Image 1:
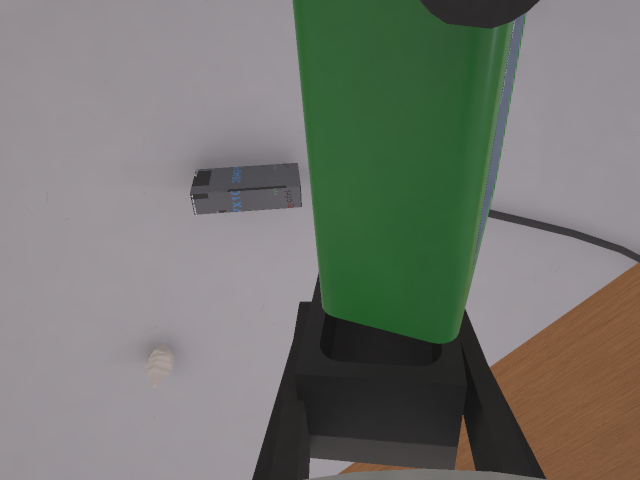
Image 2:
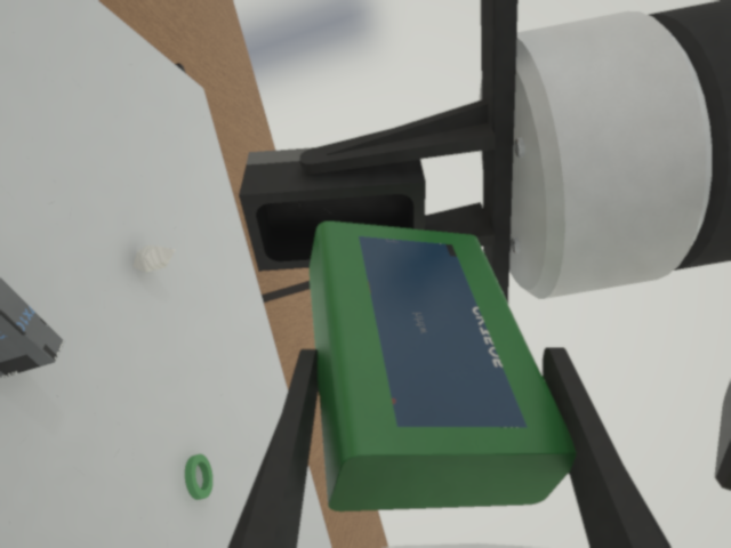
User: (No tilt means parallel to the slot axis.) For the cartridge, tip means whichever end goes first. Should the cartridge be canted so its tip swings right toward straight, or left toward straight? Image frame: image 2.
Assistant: Right
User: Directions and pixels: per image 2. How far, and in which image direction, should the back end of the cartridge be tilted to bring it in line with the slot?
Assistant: 5° to the left
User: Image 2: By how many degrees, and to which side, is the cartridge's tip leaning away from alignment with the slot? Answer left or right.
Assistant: 5 degrees, left
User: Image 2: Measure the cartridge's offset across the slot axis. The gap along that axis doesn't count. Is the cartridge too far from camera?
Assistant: No
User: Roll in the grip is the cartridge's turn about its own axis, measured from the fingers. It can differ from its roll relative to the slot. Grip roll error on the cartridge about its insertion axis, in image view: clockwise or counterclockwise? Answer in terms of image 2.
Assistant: clockwise
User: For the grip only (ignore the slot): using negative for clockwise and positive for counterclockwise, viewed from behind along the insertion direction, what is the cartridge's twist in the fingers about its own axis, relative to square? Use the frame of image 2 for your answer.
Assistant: -15°
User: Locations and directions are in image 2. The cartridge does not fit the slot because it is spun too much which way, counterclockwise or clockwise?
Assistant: clockwise
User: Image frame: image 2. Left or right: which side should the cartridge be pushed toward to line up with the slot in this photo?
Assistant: left
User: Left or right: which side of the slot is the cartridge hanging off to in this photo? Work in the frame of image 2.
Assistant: right
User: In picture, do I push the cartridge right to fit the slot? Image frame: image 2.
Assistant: No
